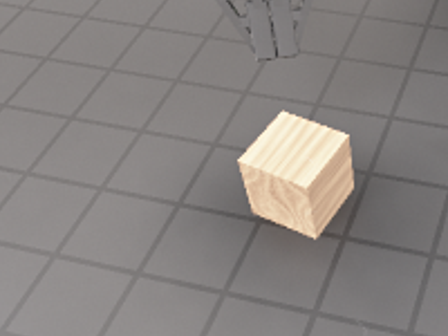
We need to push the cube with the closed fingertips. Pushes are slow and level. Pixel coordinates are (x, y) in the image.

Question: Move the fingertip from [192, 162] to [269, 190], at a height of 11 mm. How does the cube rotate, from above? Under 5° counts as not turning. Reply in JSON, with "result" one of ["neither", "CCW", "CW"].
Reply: {"result": "CCW"}

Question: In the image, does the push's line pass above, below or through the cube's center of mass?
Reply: Below it

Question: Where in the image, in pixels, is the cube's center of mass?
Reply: [299, 175]
